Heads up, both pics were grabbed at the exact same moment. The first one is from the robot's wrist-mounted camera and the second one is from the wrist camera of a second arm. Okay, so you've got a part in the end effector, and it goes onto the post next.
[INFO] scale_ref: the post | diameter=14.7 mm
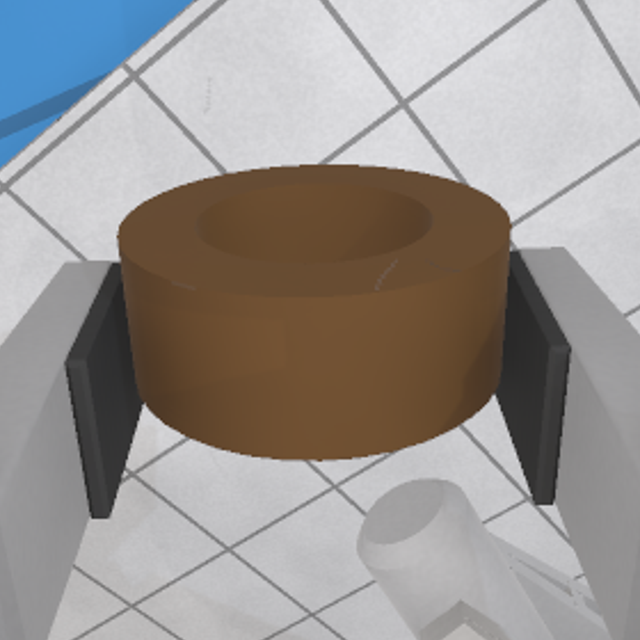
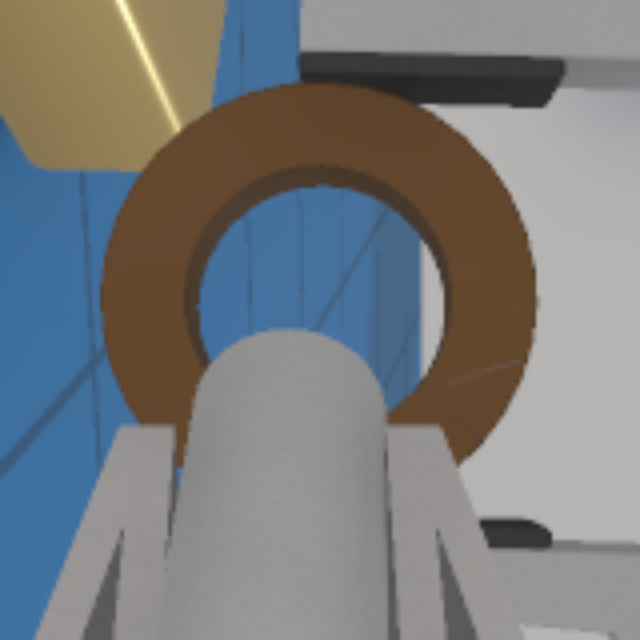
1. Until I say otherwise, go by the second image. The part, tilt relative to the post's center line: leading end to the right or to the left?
left
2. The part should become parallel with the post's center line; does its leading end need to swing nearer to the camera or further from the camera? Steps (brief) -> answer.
Leading end at [317, 298]
10 mm back along its center line: [320, 305]
If it were straight, that would be at [320, 253]
The difference has a component of 46.7 px further from the camera
At about 9.83 px/mm, that's 46.7 / 9.83 = 4.8 mm
Its tail end leans asin(4.8 / 10) = 29° that way, so its leading end points nearer to the camera
So: further
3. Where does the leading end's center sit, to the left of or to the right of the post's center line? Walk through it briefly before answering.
Leading end at [317, 298], post at [290, 403]
Gap along the axis ≈ 22.9 mm
Pushed straight on, it lands at [310, 422]
Its miss has a component of 20.7 px to the right
Scale that way ≈ 12.87 px/mm
Offset = 20.7 / 12.87 = 1.6 mm
So: right
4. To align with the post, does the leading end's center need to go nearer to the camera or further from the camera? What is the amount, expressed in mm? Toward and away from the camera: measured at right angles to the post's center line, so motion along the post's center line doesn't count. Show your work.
The second image: leading end at [317, 298], post at [290, 403]
The first image: leading end at [318, 362], post at [402, 511]
Let g be the gap along the axis, d the offset away from the second image's camera, and s the offset to the right in the second image
s ≈ 1.6 mm
In the second image it looks 9.4 mm out along the axis: 0.47 g - 0.88 d + 0.01 s = 9.4
In the first image it looks 18.0 mm out along the axis: 0.83 g - 0.11 d - 0.54 s = 18.0
Solving: g = 22.9 mm, d = 1.6 mm
So: nearer, 1.6 mm
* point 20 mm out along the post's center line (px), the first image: [318, 382]
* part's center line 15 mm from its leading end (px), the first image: [314, 229]
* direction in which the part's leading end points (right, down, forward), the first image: [0.03, 0.88, 0.47]
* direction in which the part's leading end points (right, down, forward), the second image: [-0.04, -0.03, -1.00]
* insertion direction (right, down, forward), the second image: [-0.04, 0.45, -0.89]
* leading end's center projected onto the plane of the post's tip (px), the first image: [415, 513]
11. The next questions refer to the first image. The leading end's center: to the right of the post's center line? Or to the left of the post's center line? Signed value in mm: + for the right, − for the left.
1.2
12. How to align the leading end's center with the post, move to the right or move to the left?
left
